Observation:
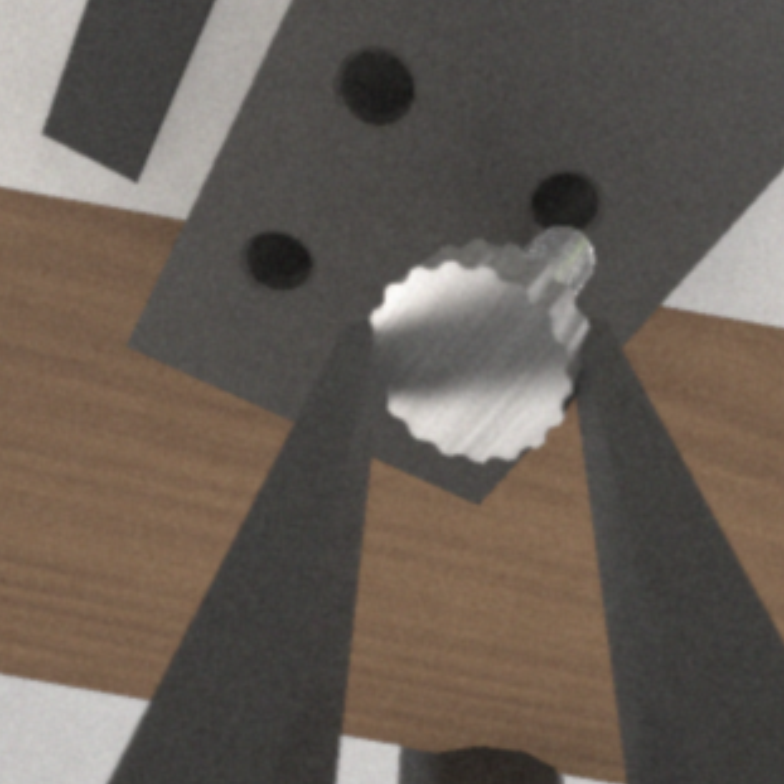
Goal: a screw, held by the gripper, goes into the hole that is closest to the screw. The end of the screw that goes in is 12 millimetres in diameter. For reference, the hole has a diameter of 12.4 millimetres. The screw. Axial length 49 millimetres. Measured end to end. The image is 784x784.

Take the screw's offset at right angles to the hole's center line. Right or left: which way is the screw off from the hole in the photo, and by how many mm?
Left, 2.1 mm

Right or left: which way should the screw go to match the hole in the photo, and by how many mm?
Right, 2.1 mm

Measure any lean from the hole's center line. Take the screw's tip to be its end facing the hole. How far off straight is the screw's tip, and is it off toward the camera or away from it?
15°, away from the camera

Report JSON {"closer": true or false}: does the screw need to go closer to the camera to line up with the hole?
{"closer": true}

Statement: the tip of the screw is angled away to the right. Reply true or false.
true

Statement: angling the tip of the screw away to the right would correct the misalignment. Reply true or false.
false

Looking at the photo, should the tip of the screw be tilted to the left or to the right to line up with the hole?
To the left.
